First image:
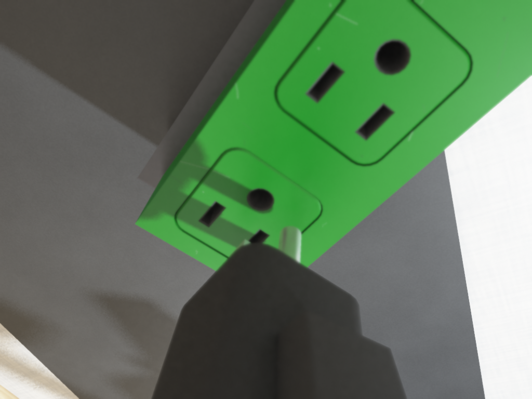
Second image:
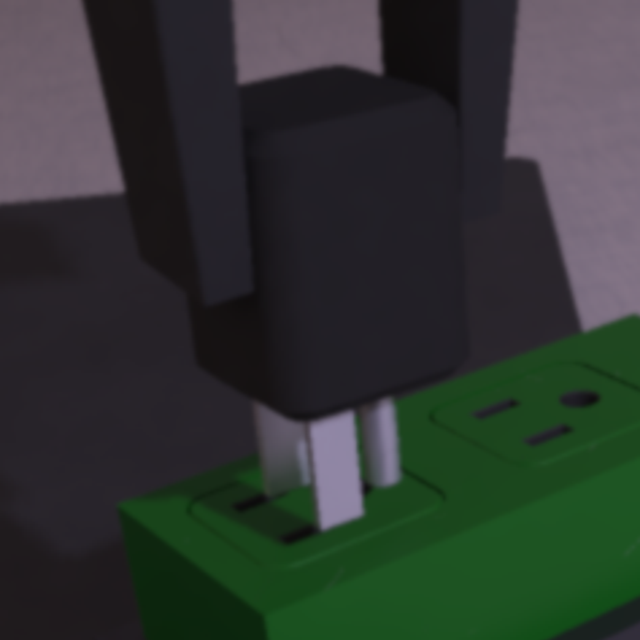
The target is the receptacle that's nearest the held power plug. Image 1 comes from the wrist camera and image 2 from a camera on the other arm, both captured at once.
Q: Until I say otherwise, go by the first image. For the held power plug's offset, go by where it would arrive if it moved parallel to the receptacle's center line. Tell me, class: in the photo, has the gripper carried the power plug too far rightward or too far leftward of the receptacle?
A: It has carried it too far rightward.

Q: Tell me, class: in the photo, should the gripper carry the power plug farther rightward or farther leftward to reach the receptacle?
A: It should carry it farther leftward.

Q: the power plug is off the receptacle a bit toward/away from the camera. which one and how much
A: away, 4.2 mm

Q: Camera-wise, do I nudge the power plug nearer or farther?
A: nearer

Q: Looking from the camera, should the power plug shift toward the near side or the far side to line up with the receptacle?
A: Near side

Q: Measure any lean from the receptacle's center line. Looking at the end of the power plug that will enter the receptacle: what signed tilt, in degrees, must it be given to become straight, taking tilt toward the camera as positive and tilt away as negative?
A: 2°
